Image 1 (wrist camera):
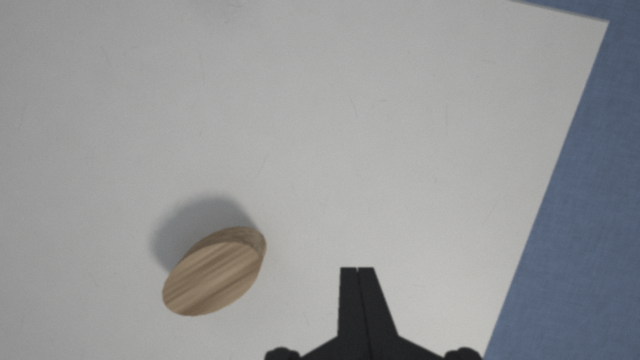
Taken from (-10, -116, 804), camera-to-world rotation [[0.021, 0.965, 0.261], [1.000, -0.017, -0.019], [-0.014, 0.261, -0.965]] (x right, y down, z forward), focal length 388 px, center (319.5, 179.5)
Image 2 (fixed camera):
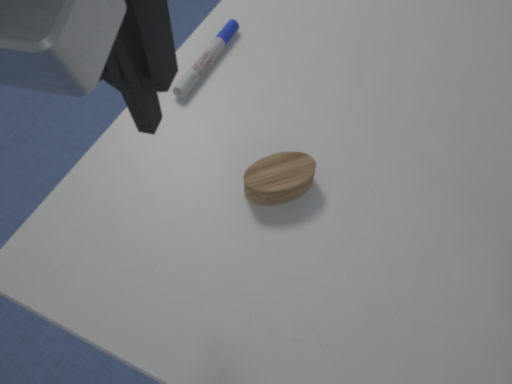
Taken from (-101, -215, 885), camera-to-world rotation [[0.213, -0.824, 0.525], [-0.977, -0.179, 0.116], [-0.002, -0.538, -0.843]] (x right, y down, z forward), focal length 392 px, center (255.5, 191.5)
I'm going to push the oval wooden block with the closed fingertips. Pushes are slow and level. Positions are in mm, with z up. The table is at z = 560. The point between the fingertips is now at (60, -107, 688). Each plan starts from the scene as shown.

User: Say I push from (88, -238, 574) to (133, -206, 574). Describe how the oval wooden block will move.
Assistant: It slides, and turns counterclockwise by about 40° (seen from above).

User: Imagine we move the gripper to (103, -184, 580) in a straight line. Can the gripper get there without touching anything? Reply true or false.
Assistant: false

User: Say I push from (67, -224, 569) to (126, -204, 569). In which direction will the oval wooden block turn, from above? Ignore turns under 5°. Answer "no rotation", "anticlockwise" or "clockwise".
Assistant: anticlockwise

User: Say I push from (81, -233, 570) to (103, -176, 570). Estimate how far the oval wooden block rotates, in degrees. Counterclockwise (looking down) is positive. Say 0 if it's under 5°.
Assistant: -40

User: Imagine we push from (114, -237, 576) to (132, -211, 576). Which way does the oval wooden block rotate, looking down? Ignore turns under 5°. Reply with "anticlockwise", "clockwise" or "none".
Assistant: anticlockwise

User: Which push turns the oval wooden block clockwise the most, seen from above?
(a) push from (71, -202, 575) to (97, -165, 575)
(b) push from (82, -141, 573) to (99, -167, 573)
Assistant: (a)

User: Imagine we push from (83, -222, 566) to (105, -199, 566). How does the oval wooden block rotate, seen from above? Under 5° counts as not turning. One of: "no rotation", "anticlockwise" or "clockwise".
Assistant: no rotation

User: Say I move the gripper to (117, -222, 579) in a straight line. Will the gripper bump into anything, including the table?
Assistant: Yes.

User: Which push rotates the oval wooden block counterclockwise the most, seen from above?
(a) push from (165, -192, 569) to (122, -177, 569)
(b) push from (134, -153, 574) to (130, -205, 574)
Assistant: (a)

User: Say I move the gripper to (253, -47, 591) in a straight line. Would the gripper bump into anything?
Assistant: No.

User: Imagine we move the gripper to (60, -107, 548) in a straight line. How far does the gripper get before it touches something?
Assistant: About 129 mm
